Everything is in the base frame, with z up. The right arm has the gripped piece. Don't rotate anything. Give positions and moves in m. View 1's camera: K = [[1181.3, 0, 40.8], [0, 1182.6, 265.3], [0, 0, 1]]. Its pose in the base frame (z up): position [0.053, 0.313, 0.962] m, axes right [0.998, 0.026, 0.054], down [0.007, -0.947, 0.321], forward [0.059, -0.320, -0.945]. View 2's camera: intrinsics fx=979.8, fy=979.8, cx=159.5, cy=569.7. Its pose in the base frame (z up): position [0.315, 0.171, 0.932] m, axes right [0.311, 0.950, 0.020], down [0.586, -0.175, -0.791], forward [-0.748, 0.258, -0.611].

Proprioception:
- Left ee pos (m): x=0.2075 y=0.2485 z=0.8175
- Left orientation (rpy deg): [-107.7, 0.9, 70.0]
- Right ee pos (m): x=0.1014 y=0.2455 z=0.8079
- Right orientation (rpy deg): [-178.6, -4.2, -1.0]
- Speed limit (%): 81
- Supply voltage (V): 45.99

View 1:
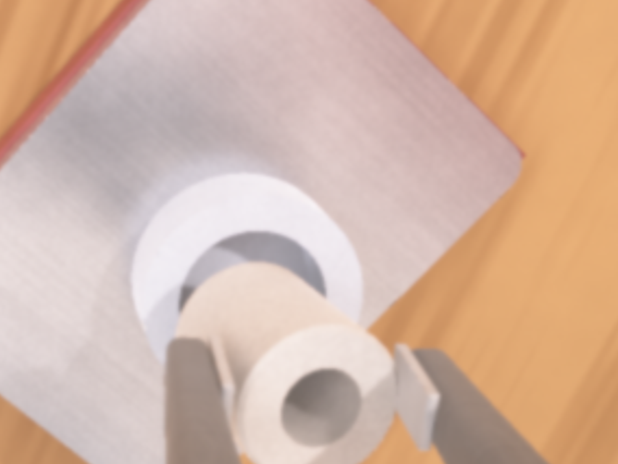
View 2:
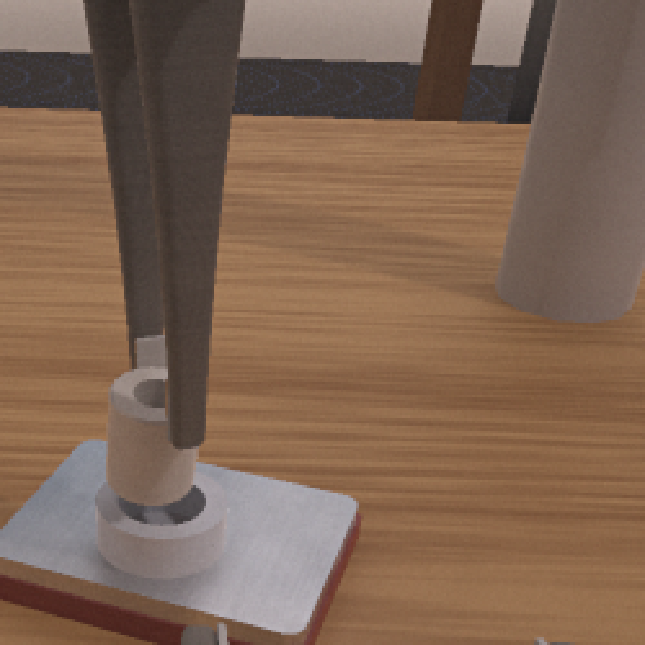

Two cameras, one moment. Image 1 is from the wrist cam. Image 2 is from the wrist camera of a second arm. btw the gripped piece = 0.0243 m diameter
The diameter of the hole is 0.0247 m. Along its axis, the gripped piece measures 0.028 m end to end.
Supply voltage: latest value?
45.99 V
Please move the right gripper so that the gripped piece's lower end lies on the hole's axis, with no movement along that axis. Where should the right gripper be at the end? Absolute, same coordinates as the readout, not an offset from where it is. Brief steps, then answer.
Now at x=0.1014 y=0.2455 z=0.8079
Move by x=0.0023 y=0.0029 z=0.0000
x: 0.1014 + 0.0023 = 0.1037
y: 0.2455 + 0.0029 = 0.2484
z: 0.8079 + 0.0000 = 0.8079
So: x=0.1037 y=0.2484 z=0.8079
